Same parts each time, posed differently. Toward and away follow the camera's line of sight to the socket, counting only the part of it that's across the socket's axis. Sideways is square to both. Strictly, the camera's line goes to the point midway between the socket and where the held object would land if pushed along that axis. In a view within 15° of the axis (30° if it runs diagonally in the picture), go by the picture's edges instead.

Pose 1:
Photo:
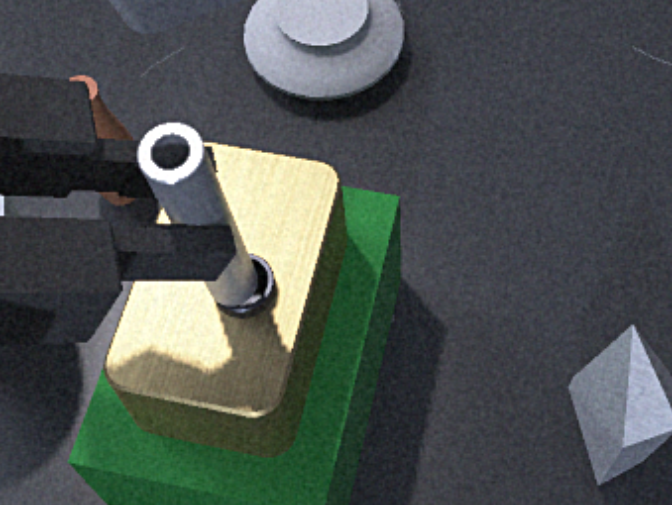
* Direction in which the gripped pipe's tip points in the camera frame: [0.02, 0.44, 0.90]

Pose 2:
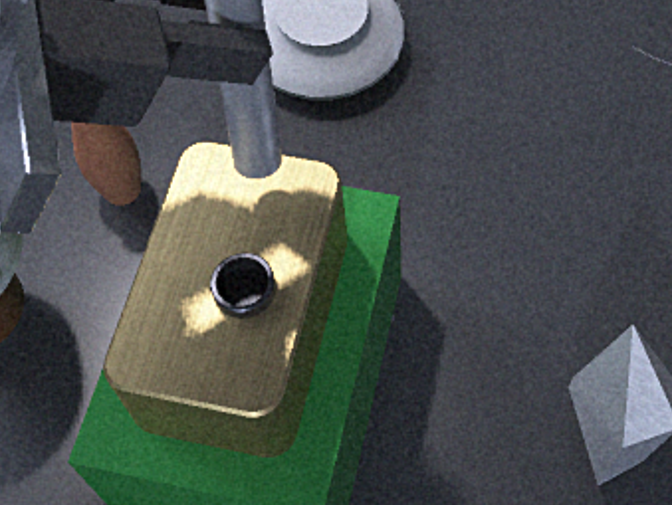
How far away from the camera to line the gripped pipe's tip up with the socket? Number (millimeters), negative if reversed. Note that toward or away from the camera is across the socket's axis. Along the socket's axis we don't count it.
-26.1
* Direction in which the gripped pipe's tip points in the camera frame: [0.01, 0.70, 0.72]

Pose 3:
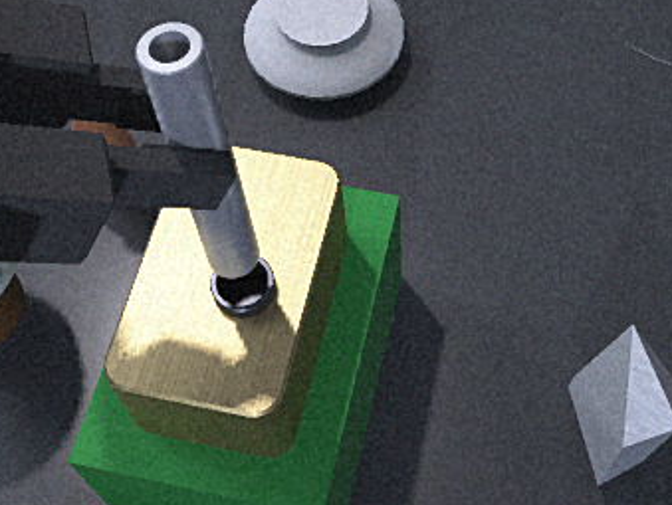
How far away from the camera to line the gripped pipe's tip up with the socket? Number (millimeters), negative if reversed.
0.0
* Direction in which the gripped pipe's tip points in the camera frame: [0.03, 0.58, 0.81]

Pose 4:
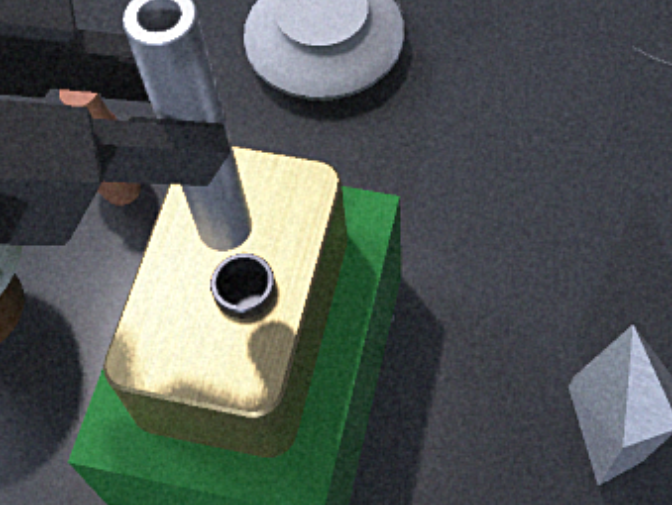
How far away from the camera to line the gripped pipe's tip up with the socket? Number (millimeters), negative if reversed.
0.0
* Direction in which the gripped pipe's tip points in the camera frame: [0.01, 0.54, 0.84]

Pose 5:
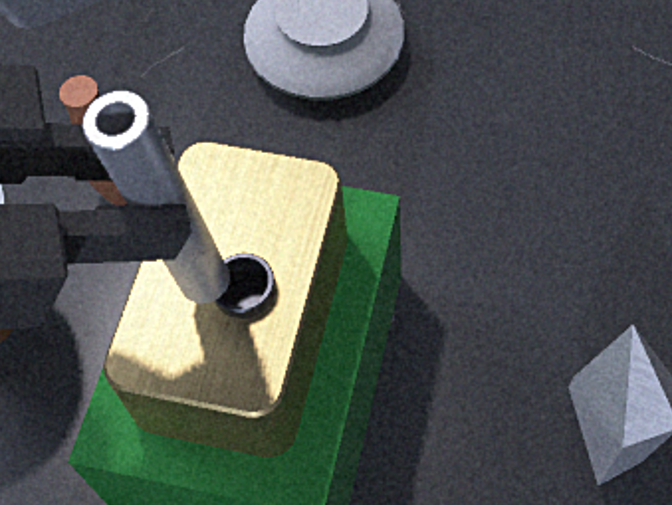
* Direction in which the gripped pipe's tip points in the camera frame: [0.06, 0.50, 0.86]

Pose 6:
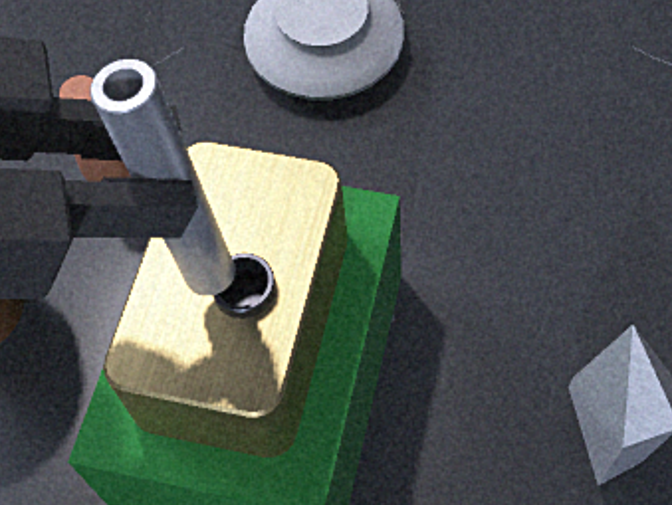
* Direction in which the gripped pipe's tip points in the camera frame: [0.07, 0.56, 0.83]

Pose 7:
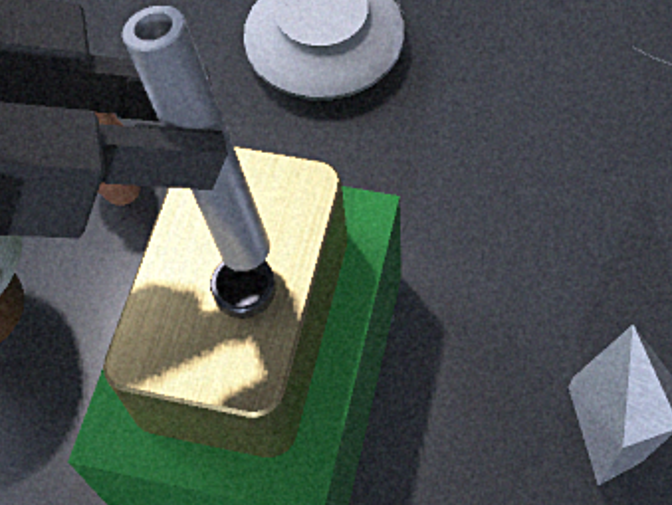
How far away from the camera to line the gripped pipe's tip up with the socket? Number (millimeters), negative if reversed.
-3.9
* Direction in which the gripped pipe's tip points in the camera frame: [0.13, 0.64, 0.76]

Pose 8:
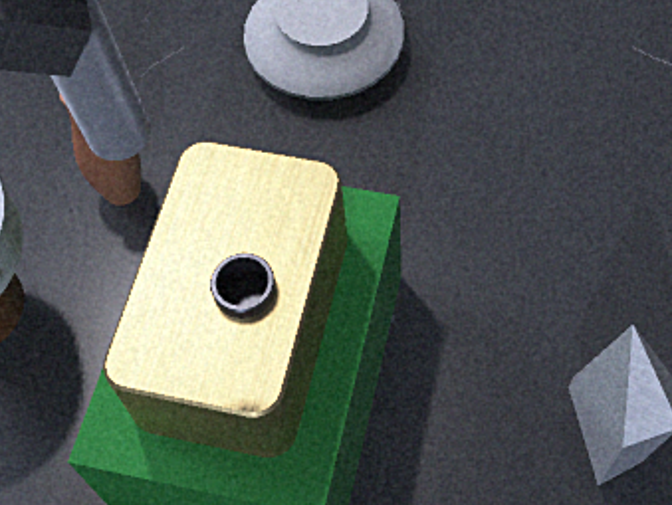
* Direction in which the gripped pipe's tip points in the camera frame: [0.02, 0.49, 0.87]
